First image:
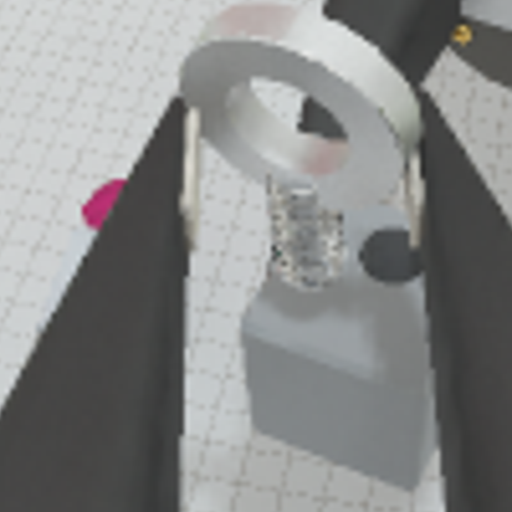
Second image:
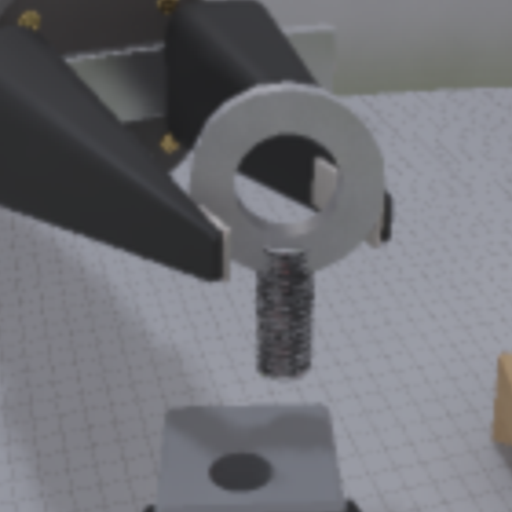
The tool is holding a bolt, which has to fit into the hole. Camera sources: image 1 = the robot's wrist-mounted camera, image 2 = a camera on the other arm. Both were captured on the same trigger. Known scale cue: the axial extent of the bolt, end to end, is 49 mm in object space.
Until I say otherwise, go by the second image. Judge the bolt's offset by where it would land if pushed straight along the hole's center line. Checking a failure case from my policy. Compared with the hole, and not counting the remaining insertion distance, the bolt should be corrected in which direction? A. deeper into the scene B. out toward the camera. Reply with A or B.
B

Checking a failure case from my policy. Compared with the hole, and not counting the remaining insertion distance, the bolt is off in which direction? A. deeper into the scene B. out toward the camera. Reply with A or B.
A

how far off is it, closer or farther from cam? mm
farther, 14 mm

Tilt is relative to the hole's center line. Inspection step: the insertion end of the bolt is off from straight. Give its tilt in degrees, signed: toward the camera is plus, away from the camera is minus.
2°

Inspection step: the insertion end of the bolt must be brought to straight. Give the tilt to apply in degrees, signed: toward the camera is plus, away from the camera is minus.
-2°

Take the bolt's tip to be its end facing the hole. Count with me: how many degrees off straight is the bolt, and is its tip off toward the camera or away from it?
2 degrees, toward the camera.

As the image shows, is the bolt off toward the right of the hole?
Yes

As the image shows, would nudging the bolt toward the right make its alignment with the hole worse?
Yes

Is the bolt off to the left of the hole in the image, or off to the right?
It's off to the right.
